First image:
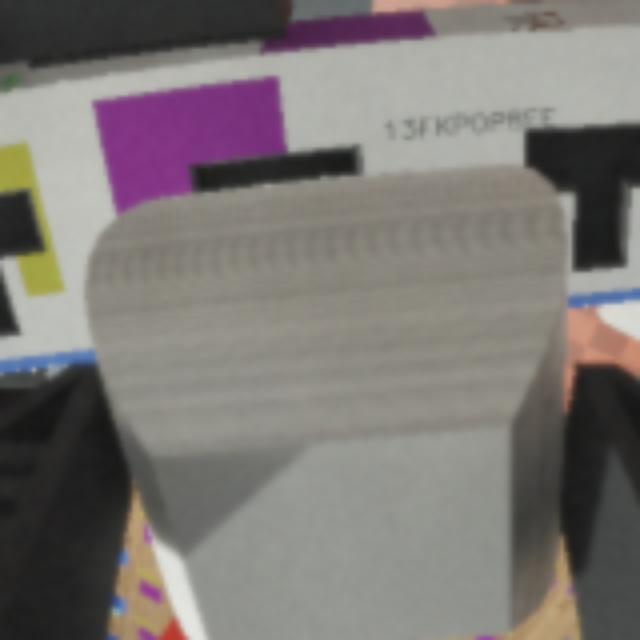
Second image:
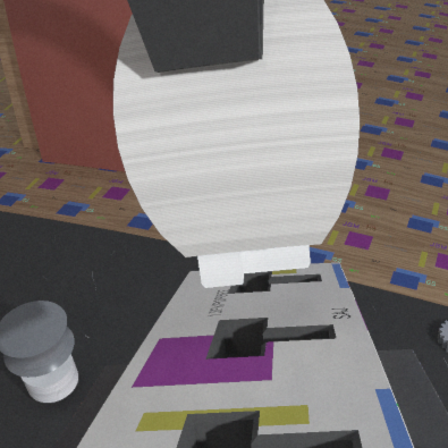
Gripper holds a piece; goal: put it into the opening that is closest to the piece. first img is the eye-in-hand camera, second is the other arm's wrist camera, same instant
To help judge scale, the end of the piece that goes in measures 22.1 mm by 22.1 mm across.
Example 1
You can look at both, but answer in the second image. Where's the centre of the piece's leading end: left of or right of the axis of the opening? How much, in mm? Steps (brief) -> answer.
Tip at x=258, y=268, opening at x=273, y=334
Gap along the axis ≈ 12.4 mm
Pushed straight in, it lands at x=262, y=323
Its miss has a component of 10.5 px left
Scale that way ≈ 4.68 px/mm
Offset = 10.5 / 4.68 = 2.2 mm
Final answer: left, 2.2 mm

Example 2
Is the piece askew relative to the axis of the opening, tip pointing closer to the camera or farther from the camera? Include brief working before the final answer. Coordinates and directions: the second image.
If it were straight, the piece would be seen about 78° from end-on
It's seen about 74° from end-on
Its back end leans 78 - 74 = 4° closer to the camera, so its tip points farther from the camera
Final answer: farther

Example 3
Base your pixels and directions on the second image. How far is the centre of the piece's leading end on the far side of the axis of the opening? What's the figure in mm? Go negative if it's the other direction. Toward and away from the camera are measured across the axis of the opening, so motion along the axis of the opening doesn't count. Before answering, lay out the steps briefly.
The second image: tip at x=258, y=268, opening at x=273, y=334
The first image: tip at x=344, y=247, opening at x=284, y=230
Let g be the gap along the axis, d the offset away from the second image's camera, and s the offset to the right in the second image
s ≈ -2.3 mm
In the second image it looks 14.4 mm out along the axis: 0.95 g + 0.31 d = 14.4
In the first image it looks 8.2 mm across the axis (right is positive): 0.99 d + 0.13 s = 8.2
Solving: g = 12.4 mm, d = 8.6 mm
Final answer: 8.6

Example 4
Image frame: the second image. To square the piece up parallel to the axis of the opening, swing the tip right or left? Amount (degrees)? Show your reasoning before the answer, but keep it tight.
Tip at x=258, y=268
30 mm back along its center line: x=243, y=129
If it were straight, that would be at x=247, y=128
The difference has a component of 4.7 px left
At about 4.92 px/mm, that's 4.7 / 4.92 = 1.0 mm
Its back end leans asin(1.0 / 30) = 2° that way, so its tip points right
Final answer: left, 2°
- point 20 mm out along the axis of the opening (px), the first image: x=287, y=298
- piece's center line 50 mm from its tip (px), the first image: x=344, y=483
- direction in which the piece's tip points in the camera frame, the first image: [0.00, -0.56, 0.83]
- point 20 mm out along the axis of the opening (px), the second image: x=267, y=239
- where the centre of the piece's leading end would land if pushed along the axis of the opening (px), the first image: x=338, y=208

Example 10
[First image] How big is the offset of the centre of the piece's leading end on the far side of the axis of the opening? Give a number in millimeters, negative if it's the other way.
-2.8
